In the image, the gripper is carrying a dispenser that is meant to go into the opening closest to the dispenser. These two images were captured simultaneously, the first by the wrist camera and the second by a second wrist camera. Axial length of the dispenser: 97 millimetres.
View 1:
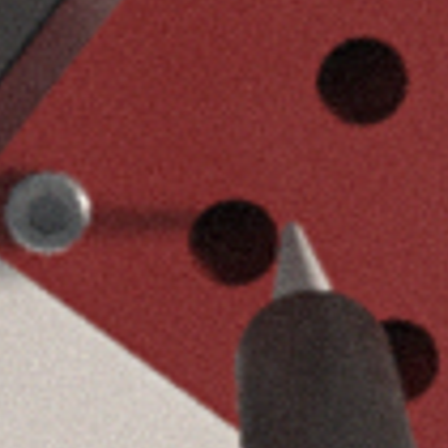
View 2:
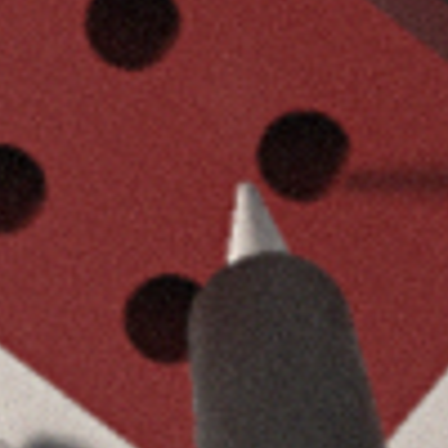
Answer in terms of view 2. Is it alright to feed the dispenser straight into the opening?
Not yet. Swing the dispenser's back end 3 degrees left, pivoting on its tip. Shift the dispenser 4.3 mm right and 1.6 mm towards the camera. Then slide it straight in.
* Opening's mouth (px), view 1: (234, 242)
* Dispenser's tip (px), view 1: (291, 229)
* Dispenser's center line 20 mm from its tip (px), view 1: (304, 311)
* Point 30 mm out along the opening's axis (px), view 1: (264, 372)
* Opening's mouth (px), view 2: (304, 156)
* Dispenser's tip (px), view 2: (247, 190)
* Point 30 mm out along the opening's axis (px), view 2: (316, 283)
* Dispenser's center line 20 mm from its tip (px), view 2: (261, 275)
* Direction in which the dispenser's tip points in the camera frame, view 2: [0.00, -0.16, 0.99]
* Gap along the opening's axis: 3.0 mm
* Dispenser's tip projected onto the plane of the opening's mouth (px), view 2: (247, 179)
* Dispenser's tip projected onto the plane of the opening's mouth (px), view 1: (287, 219)
